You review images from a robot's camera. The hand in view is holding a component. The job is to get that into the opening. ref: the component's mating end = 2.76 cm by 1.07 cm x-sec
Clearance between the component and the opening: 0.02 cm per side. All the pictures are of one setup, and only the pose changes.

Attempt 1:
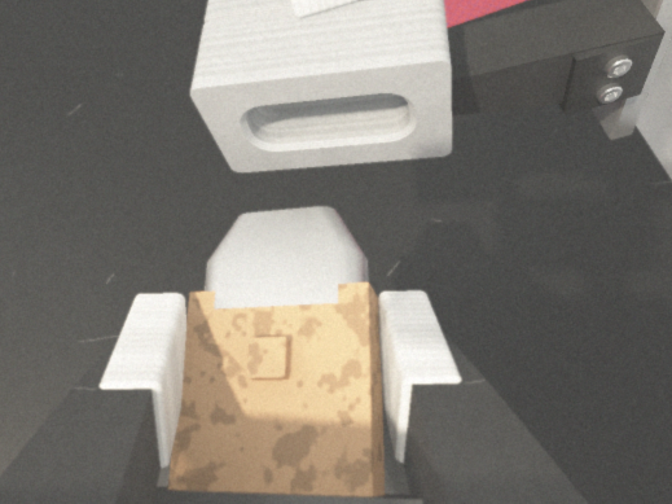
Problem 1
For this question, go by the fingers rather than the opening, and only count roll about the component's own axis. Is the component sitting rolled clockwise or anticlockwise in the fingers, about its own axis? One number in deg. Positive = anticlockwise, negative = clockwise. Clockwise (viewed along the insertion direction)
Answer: 17.9
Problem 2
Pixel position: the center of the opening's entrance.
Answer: (327, 124)
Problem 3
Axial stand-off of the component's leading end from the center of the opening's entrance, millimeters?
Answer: 12.2 mm

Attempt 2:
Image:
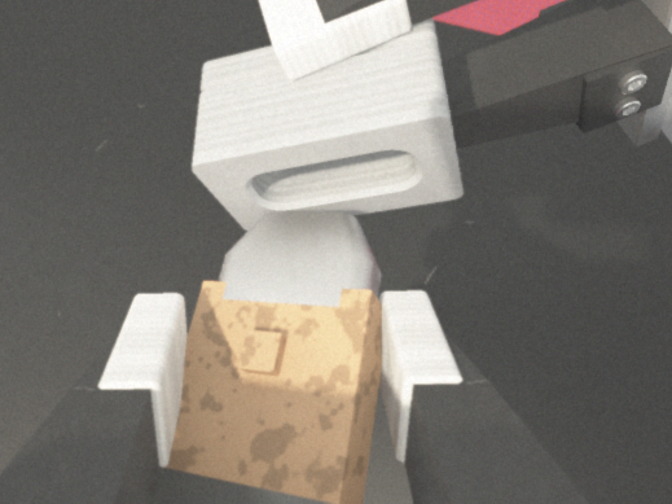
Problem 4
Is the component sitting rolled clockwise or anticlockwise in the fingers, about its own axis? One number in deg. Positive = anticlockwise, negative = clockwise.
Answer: 23.6
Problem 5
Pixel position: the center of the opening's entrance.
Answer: (332, 182)
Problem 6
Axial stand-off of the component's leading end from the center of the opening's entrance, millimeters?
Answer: 3.0 mm
